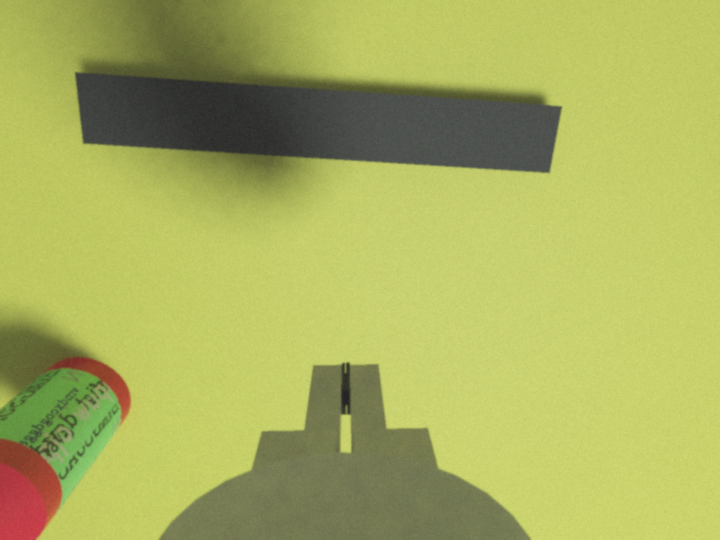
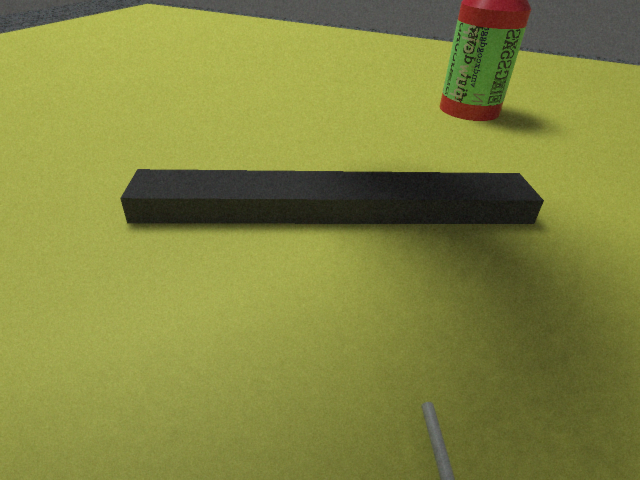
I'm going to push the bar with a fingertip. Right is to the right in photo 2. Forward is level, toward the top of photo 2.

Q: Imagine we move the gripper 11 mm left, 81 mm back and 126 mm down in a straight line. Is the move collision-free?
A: No.
